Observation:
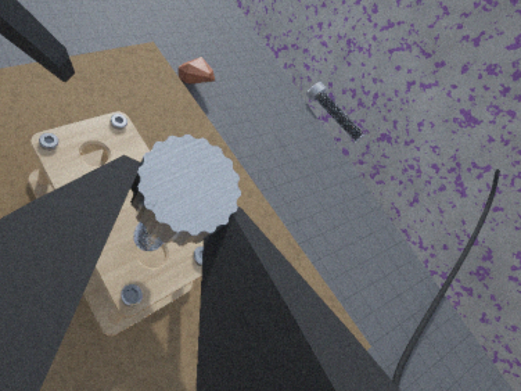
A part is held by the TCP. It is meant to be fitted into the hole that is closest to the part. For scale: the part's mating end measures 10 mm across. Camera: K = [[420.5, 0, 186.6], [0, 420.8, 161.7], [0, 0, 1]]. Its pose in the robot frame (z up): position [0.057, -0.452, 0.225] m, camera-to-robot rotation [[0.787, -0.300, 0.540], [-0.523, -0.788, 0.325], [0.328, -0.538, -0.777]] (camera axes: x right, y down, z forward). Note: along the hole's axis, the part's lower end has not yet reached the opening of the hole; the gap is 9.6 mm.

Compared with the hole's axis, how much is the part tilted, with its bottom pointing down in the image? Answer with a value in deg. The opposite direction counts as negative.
-9
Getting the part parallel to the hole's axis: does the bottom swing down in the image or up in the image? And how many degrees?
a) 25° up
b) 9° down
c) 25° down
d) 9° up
b
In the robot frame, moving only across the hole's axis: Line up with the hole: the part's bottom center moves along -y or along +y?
-y
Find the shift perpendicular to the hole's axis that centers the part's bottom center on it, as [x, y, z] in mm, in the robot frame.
[2.9, -2.9, 0.0]
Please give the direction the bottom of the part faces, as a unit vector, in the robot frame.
[0.12, 0.10, -0.99]
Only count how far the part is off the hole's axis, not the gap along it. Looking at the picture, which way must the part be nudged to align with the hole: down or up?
Down
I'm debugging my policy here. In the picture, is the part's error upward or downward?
Upward
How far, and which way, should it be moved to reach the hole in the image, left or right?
4.0 mm right
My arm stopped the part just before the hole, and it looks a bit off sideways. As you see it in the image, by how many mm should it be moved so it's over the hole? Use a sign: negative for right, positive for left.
-4.0 mm
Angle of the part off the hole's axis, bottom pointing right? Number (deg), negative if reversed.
3
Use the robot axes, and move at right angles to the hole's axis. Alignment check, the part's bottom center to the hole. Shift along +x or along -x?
+x
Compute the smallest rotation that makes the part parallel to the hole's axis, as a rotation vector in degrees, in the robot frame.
[-6, 7, 0]
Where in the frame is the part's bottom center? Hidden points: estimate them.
(148, 237)
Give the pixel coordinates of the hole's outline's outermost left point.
(137, 250)
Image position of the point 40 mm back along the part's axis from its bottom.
(182, 193)
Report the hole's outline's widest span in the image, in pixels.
31 px
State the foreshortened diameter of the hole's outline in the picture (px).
28 px
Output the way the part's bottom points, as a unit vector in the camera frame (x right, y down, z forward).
[-0.28, 0.41, 0.87]
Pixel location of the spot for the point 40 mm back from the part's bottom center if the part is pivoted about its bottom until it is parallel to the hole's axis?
(189, 172)
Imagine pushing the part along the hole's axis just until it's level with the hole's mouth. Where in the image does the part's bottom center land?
(140, 248)
